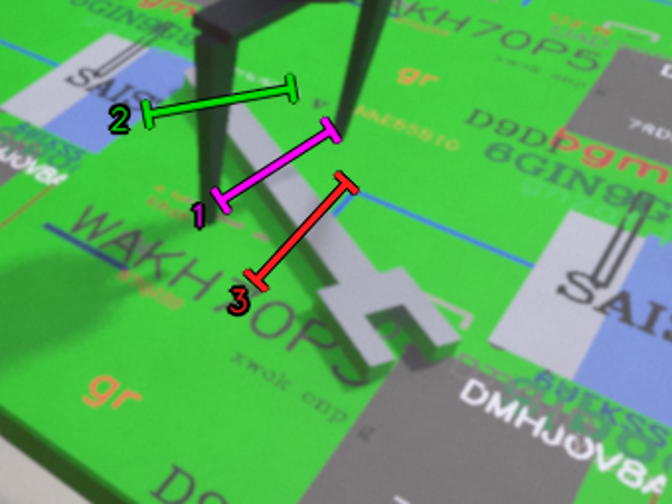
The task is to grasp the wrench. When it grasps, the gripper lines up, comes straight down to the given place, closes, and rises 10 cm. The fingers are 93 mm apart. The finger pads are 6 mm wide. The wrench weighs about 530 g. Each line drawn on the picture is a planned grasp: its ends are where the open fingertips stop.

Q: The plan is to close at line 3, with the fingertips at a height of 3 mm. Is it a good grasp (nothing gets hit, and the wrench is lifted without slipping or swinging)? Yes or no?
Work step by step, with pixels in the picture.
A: Open fingertips: (256, 280) and (346, 182)
Way in: clear.
The fingers overlap it by 9 mm from their tips.
Width at the pads: 27 mm
Once gripped, the pads press on it about 30° from head-on.
Weight: about 530 g
Center of mass: (293, 204), 15 mm horizontally from the middle of where it's gripped
That's more twist than the pads can resist.
Answer: No
